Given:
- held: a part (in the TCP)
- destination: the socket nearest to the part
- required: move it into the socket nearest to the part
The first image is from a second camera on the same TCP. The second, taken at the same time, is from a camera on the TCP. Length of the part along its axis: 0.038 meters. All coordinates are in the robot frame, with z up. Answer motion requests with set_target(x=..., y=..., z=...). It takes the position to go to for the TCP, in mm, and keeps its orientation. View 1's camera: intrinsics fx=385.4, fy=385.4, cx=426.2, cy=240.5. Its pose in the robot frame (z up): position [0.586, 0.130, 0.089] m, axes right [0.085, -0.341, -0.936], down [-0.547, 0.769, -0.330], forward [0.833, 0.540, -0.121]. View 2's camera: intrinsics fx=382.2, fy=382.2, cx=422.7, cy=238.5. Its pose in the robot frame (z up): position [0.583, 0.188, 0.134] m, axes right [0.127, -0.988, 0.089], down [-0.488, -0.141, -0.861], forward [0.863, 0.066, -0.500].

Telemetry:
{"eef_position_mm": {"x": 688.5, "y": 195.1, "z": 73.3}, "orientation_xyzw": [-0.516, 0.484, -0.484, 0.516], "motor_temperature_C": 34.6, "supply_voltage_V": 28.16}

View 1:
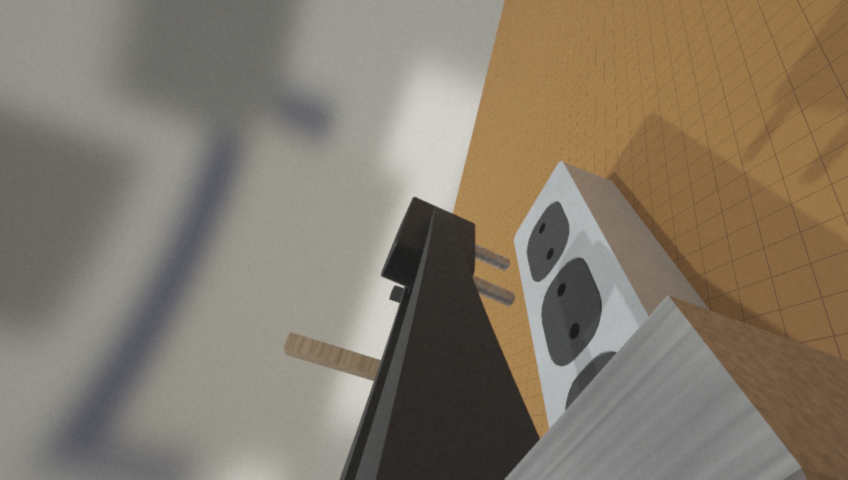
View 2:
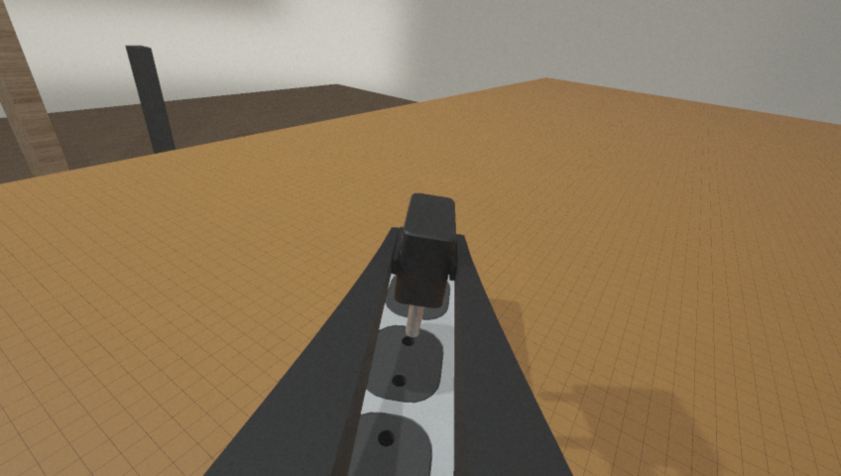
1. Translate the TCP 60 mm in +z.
set_target(x=688.5, y=195.1, z=133.3)

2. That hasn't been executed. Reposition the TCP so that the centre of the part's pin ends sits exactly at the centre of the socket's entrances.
set_target(x=687.8, y=197.2, z=52.0)
